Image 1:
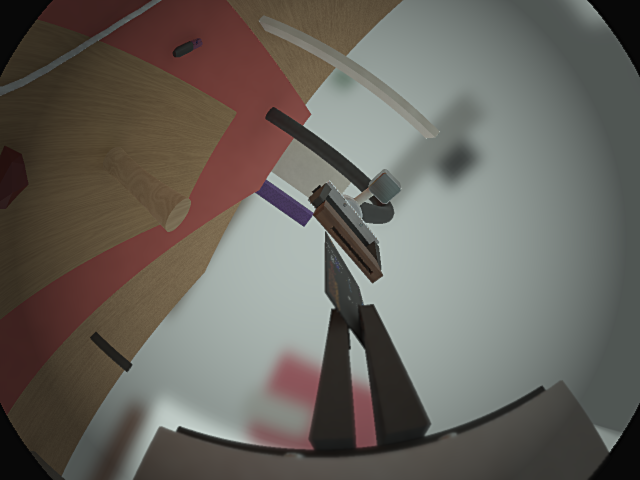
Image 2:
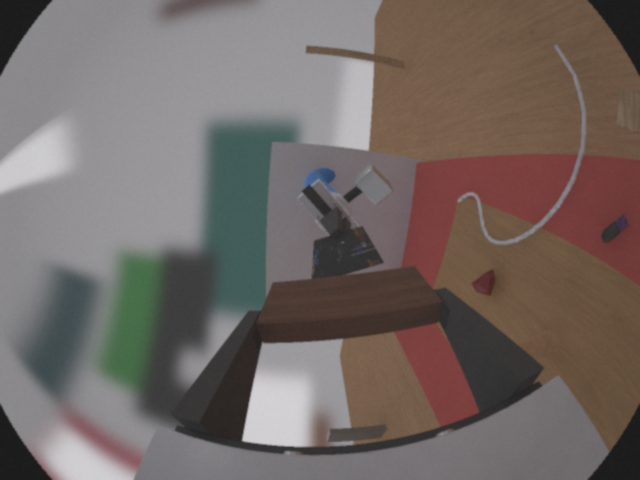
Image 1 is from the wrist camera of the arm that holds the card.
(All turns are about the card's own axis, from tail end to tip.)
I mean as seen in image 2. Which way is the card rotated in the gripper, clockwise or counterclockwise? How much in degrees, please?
clockwise, 23 degrees

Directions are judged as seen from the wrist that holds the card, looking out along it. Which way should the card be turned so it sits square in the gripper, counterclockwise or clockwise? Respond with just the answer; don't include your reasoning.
clockwise

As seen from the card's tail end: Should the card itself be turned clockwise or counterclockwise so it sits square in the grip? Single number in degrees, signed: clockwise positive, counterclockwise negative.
23

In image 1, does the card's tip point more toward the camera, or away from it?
away

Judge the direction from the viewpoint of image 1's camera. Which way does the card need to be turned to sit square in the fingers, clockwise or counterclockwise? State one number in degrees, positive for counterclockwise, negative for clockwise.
-23
